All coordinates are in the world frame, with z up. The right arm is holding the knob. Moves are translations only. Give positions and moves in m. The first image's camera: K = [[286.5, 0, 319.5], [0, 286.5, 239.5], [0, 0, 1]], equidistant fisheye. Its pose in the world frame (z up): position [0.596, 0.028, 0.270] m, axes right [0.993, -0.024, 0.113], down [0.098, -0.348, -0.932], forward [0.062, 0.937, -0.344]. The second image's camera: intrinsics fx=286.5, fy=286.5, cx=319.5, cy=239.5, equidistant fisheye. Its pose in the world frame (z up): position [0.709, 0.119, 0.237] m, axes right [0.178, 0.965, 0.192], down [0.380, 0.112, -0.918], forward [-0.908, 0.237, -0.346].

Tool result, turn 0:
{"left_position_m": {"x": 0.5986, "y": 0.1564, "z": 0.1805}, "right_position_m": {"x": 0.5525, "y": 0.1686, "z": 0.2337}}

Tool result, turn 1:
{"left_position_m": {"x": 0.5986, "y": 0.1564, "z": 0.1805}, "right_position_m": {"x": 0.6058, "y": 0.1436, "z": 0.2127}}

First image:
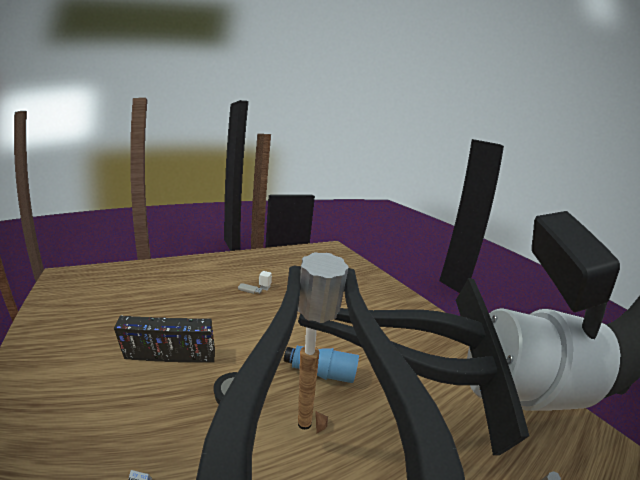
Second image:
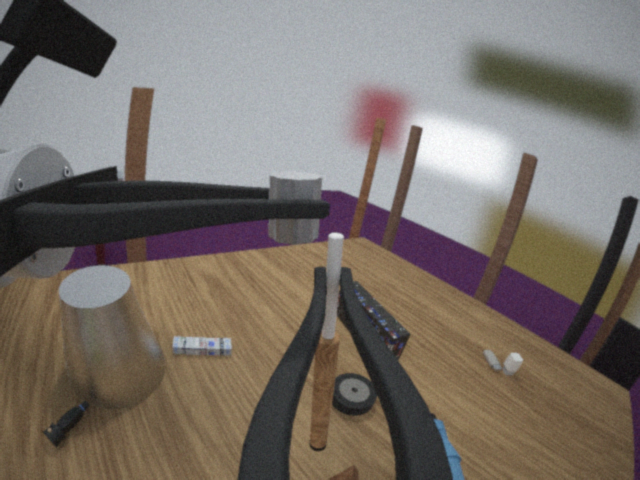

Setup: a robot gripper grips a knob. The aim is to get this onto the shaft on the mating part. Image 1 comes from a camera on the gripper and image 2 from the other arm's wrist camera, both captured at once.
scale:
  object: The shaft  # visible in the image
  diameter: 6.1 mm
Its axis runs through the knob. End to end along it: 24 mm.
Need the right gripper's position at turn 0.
{"x": 0.5525, "y": 0.1686, "z": 0.2337}

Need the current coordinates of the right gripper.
{"x": 0.6058, "y": 0.1436, "z": 0.2127}
